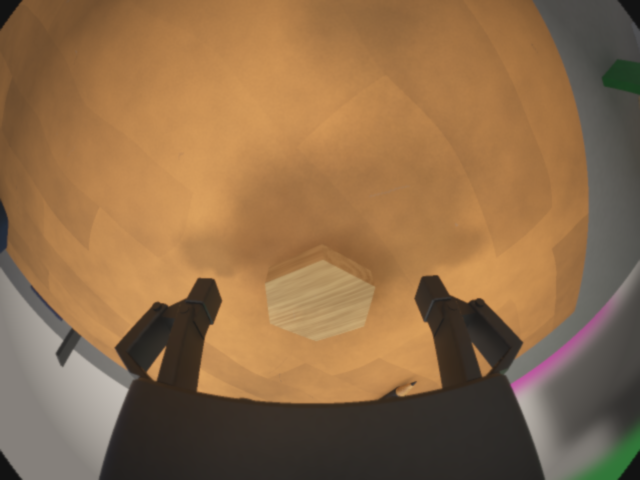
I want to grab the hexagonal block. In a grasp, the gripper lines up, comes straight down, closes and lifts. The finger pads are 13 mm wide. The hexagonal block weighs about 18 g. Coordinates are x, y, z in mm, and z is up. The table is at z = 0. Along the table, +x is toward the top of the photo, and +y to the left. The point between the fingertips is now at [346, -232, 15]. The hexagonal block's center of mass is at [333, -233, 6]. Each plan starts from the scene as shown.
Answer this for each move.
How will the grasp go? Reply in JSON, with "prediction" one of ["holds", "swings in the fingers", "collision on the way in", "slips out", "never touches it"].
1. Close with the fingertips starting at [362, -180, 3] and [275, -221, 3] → {"prediction": "slips out"}
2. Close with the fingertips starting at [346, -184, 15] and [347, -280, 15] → {"prediction": "never touches it"}
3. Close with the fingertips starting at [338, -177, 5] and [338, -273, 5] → {"prediction": "holds"}
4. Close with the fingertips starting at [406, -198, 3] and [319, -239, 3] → {"prediction": "collision on the way in"}
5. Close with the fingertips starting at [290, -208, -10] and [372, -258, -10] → {"prediction": "collision on the way in"}
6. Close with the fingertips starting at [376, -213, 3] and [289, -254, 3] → {"prediction": "holds"}
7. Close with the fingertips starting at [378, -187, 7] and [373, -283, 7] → {"prediction": "never touches it"}
